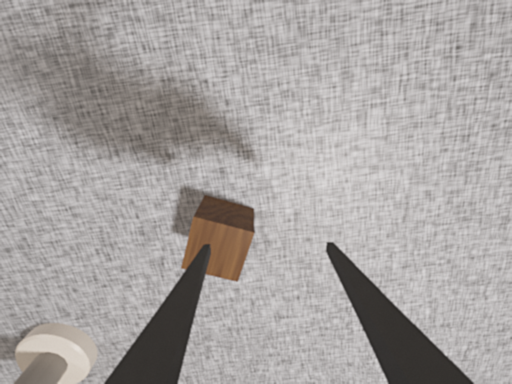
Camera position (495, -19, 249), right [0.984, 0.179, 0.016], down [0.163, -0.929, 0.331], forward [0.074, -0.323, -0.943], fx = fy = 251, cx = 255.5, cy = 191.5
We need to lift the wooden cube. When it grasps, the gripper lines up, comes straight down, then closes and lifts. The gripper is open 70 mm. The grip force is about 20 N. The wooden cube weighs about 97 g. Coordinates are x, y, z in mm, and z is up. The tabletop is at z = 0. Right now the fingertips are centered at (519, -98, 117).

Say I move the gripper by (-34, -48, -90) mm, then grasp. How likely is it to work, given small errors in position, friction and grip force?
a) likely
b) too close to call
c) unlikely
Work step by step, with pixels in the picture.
Open fingertips: (184, 235) and (255, 234)
Their height above the table: 27 mm
Way in: clear.
The fingers overlap it by 27 mm from their tips.
Width at the pads: 59 mm
Once gripped, the pads press on it about 15° from head-on.
Weight: about 97 g
Center of mass: (220, 235), 1 mm horizontally from the middle of where it's gripped
The pads can hold that.
Answer: a

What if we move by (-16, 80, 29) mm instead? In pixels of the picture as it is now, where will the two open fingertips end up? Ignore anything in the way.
(182, 106) and (361, 104)

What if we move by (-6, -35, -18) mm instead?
(201, 274) and (298, 272)

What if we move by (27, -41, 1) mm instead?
(243, 307) and (348, 305)

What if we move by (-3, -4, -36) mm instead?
(212, 226) and (306, 224)

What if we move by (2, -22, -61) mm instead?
(221, 232) and (302, 230)

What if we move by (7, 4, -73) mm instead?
(231, 200) and (311, 199)

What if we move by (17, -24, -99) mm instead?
(239, 217) and (308, 216)

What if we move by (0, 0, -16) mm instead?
(214, 234) and (319, 233)
